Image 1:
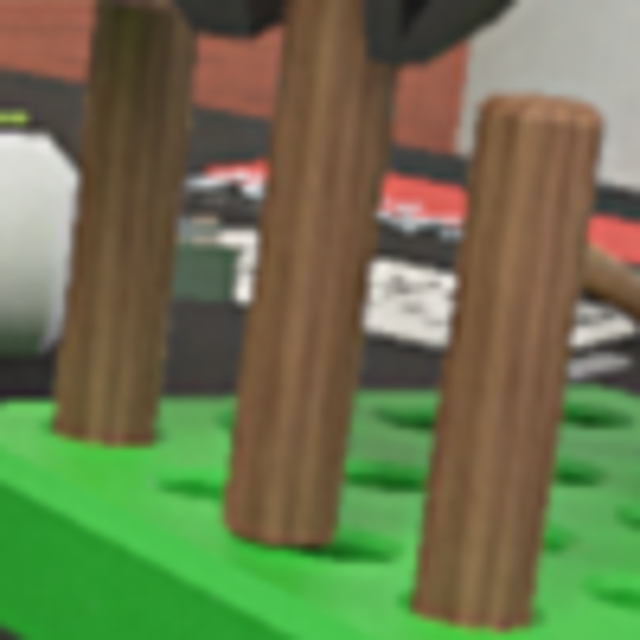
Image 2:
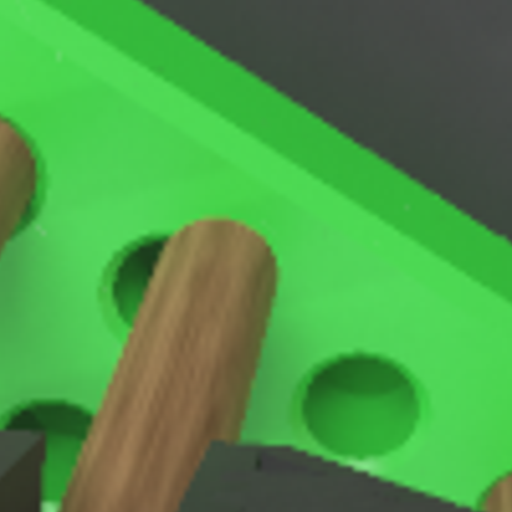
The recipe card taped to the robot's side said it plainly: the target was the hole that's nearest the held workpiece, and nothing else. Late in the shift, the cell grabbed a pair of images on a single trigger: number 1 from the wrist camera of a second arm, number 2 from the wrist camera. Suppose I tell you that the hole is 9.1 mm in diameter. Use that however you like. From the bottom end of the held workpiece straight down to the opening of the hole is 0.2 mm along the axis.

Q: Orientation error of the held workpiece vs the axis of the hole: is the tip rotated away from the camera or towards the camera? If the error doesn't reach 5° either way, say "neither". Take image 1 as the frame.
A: neither

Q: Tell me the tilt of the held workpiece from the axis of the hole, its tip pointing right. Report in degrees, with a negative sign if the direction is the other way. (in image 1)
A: -1

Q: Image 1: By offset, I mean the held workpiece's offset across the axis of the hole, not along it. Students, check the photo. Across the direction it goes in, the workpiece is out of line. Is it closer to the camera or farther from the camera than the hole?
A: Closer

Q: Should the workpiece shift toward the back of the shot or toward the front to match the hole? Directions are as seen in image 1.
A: Toward the back

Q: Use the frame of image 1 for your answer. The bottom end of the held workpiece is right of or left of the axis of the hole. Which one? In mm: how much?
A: left, 4.4 mm

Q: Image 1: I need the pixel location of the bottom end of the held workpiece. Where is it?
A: (277, 537)

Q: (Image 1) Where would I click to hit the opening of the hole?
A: (335, 543)

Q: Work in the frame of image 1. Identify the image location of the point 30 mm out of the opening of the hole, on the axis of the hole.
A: (386, 145)

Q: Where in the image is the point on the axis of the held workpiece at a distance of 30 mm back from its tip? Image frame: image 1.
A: (330, 139)

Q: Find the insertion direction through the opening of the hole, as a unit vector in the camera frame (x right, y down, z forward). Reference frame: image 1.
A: [-0.11, 0.95, 0.30]

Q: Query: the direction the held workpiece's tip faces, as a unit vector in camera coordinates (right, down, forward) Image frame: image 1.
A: [-0.12, 0.94, 0.33]

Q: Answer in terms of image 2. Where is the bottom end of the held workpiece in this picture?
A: (220, 268)

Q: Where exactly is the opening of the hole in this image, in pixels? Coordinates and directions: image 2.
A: (171, 299)

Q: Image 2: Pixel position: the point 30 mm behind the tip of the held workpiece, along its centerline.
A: (151, 480)

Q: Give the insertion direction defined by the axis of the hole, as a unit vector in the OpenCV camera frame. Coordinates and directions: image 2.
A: [-0.01, -0.37, 0.93]

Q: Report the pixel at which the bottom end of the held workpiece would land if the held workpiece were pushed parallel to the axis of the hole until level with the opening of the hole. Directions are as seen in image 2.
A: (220, 266)

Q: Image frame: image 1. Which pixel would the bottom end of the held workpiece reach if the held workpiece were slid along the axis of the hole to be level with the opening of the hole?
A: (276, 540)

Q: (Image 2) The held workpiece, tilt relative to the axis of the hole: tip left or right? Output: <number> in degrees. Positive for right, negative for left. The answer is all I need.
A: 1

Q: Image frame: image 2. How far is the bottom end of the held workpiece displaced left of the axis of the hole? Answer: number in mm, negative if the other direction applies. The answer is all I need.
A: -2.8

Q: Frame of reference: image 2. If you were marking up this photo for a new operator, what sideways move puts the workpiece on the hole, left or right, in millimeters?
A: Left, 2.8 mm
